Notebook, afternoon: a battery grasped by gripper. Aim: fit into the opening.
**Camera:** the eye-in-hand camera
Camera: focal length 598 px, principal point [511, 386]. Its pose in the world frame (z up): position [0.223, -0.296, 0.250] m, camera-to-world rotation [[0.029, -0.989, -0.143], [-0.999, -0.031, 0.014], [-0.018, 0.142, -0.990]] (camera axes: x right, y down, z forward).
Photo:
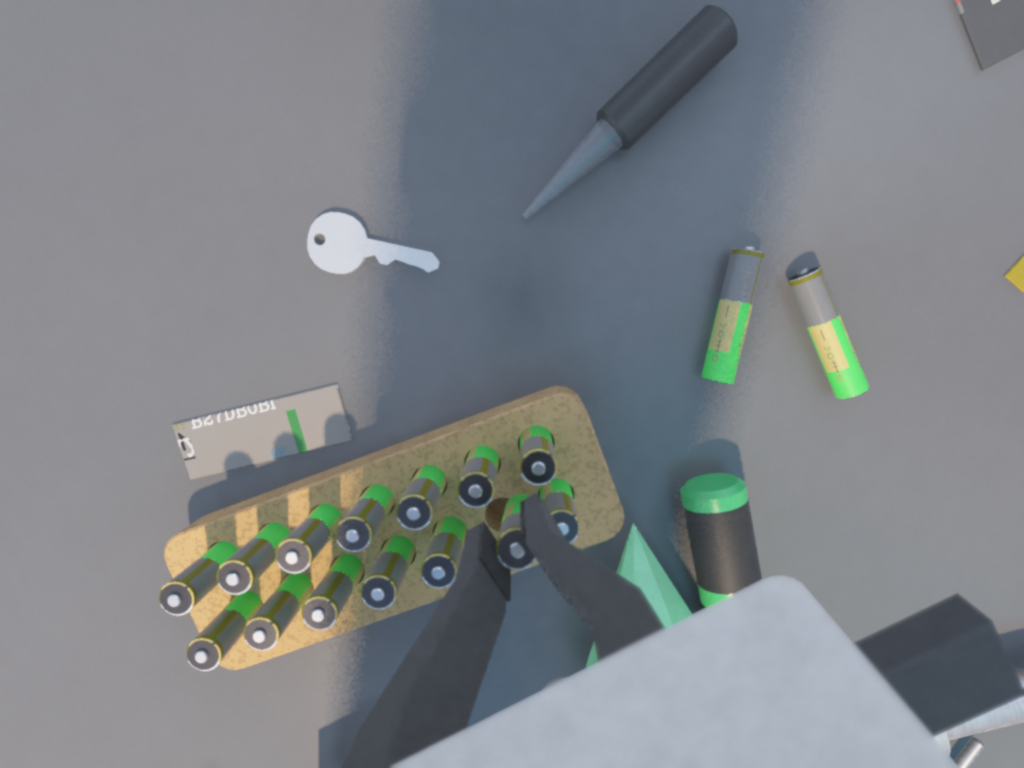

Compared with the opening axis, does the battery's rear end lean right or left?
Left
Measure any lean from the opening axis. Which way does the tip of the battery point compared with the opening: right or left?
Right
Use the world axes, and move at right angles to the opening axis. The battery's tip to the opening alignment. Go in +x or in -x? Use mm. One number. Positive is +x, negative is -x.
-4.4
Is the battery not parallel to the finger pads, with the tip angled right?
No
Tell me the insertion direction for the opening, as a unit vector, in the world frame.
[0.00, 0.00, -1.00]
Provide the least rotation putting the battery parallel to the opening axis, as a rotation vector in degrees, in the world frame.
[2, -7, 0]
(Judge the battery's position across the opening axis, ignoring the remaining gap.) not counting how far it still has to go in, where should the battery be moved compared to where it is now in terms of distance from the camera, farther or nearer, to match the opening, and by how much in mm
farther, 4.5 mm
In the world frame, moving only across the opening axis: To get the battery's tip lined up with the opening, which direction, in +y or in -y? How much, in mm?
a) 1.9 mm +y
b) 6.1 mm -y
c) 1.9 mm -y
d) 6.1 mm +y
d
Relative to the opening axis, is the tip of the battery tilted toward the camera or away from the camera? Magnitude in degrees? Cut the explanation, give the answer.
7 deg away
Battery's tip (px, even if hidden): [521, 510]
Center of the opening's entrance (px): [502, 514]
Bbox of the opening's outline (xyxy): [484, 497, 521, 532]
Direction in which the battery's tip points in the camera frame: [0.04, -0.01, 1.00]
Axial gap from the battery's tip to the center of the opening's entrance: 6.8 mm
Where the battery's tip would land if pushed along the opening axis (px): [521, 502]
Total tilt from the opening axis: 8 deg
